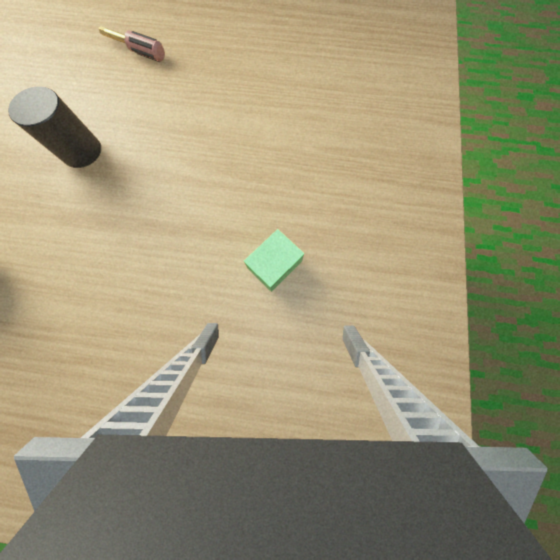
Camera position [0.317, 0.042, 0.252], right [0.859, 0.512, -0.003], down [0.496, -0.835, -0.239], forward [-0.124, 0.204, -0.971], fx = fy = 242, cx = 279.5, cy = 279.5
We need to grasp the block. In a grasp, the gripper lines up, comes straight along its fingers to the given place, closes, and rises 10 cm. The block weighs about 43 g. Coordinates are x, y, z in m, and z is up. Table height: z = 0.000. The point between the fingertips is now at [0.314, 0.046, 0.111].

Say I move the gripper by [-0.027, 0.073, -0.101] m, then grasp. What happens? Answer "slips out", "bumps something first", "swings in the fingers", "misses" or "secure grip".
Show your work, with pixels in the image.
Open fingertips: [260, 260] and [327, 261]
Their height above the table: 0.009 m
Way in: a finger hits the block at [257, 268].
Answer: bumps something first
